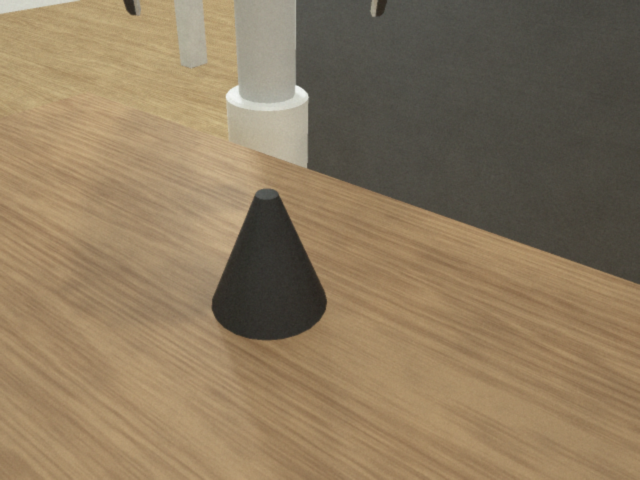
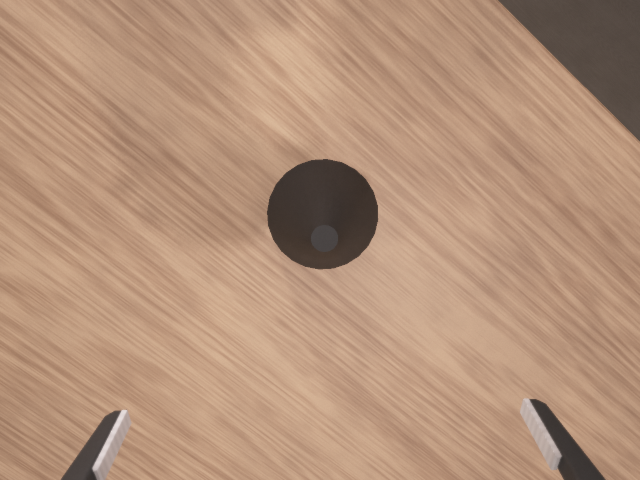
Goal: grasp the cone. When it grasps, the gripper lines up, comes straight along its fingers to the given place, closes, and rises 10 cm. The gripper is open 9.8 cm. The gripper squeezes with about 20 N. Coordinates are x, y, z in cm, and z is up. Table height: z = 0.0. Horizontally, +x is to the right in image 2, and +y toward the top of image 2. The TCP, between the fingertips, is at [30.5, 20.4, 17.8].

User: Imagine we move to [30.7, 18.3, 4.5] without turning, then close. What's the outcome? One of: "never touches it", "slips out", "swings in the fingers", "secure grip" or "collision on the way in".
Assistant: never touches it

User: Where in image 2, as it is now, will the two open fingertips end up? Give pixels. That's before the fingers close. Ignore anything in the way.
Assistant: [238, 308] and [410, 303]

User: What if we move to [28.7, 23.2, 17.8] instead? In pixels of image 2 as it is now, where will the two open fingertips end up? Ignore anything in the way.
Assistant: [42, 313] and [454, 301]

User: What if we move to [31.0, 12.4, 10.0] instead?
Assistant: [228, 468] and [436, 462]
